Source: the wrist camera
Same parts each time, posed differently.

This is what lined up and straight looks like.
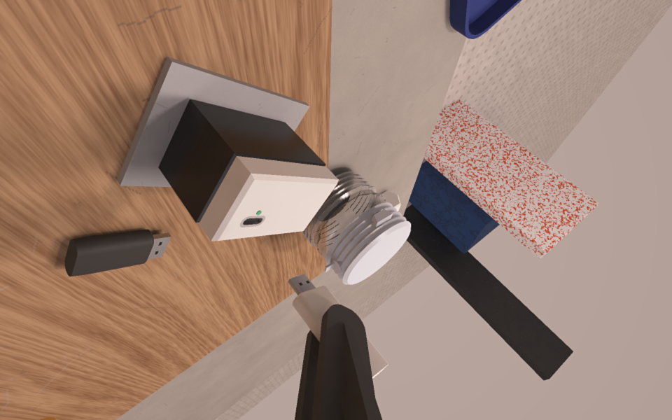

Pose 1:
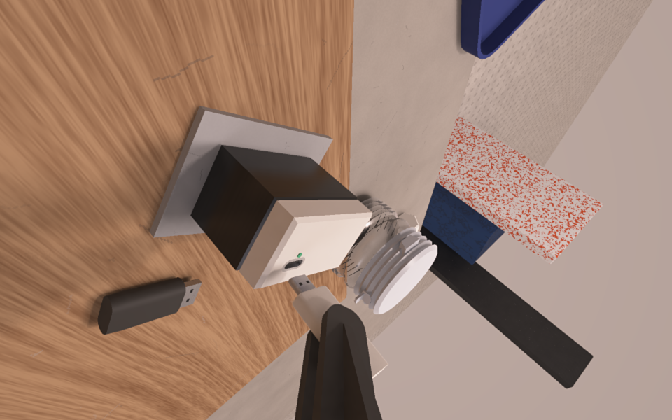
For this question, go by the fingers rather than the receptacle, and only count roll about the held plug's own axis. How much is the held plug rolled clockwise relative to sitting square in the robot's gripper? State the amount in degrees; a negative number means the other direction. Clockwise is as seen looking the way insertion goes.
0

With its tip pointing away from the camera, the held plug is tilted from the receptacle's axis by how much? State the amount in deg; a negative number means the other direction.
-3

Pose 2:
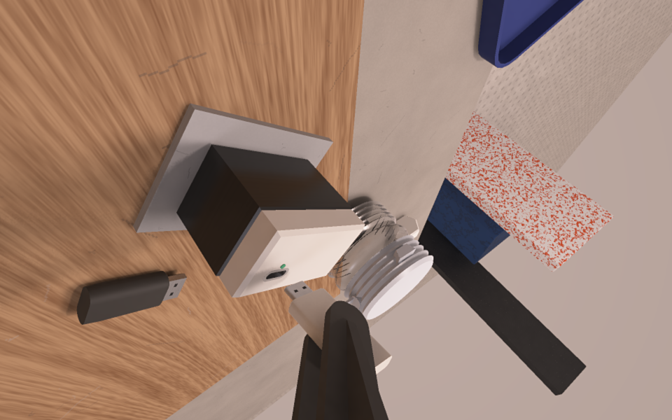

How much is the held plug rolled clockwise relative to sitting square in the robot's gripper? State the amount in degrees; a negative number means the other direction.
-13

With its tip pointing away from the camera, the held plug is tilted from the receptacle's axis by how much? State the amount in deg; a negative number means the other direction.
10

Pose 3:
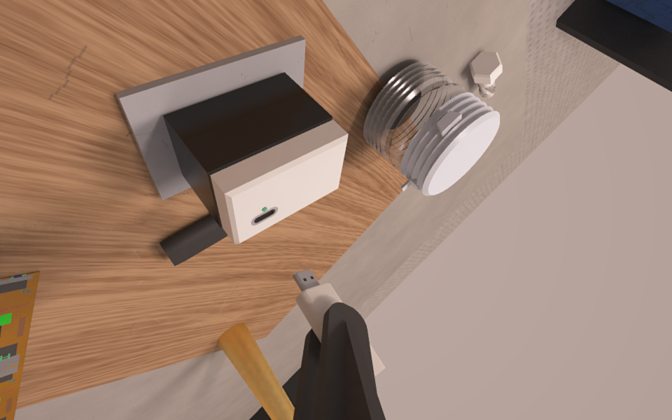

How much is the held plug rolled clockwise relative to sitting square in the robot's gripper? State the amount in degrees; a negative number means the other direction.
0

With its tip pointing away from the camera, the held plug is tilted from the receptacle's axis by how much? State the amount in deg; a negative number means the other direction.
-4

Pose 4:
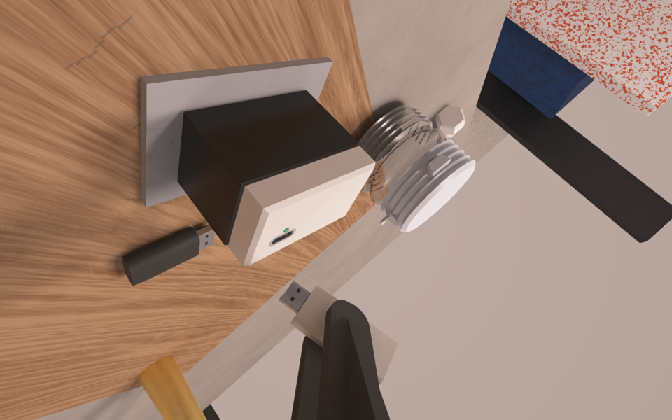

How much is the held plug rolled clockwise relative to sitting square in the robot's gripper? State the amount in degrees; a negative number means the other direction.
-25

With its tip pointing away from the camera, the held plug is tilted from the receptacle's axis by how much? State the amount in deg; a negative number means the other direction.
-12

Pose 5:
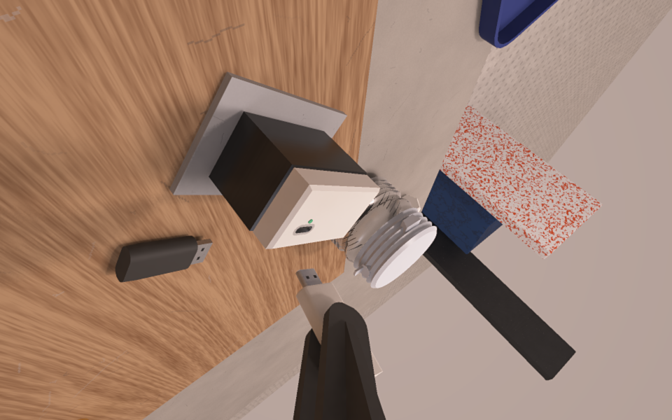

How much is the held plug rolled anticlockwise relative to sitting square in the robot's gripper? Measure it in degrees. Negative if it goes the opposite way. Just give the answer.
0

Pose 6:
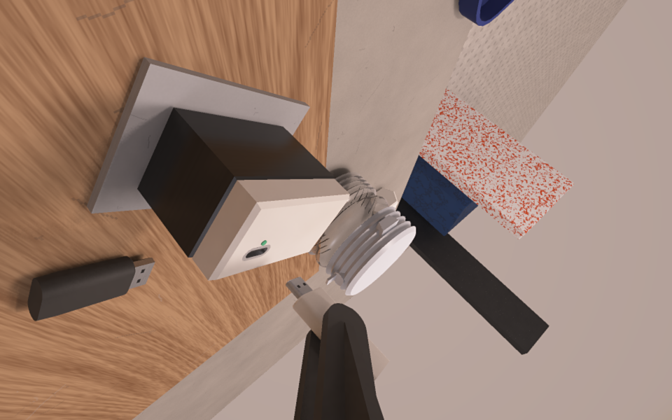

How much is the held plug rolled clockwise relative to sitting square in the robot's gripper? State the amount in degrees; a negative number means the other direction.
6

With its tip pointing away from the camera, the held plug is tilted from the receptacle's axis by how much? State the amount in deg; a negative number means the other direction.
-2

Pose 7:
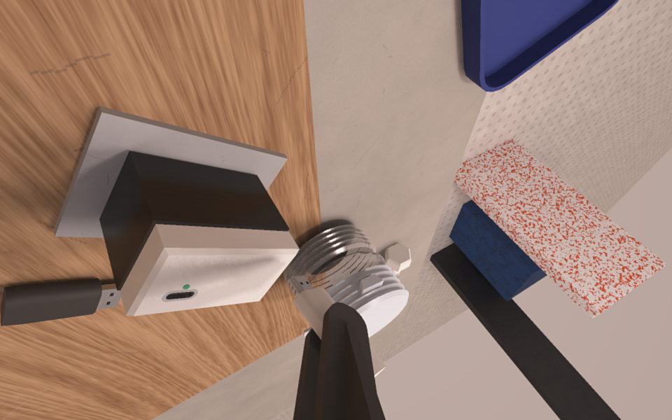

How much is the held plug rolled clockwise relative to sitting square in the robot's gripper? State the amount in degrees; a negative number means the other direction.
11

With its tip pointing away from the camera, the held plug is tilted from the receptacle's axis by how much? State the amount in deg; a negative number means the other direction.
-4
